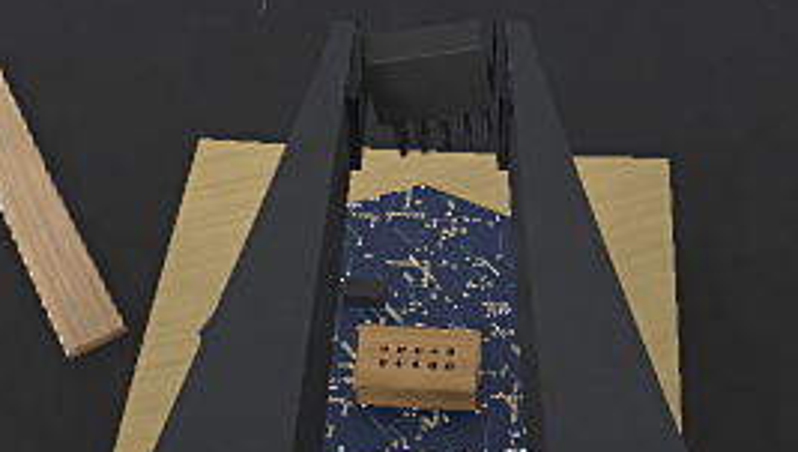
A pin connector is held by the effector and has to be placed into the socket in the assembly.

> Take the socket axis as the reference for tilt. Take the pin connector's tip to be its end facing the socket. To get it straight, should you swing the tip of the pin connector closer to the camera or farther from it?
farther
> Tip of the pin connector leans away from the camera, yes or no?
No
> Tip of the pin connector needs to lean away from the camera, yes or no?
Yes
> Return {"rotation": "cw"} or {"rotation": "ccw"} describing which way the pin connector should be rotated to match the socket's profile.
{"rotation": "cw"}
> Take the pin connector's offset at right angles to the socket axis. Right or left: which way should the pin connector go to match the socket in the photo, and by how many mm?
Left, 8.7 mm
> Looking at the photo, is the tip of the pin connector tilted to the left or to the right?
To the right.
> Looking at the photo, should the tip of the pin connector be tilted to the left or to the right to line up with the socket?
To the left.
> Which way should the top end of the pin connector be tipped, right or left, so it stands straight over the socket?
It should be tipped right.
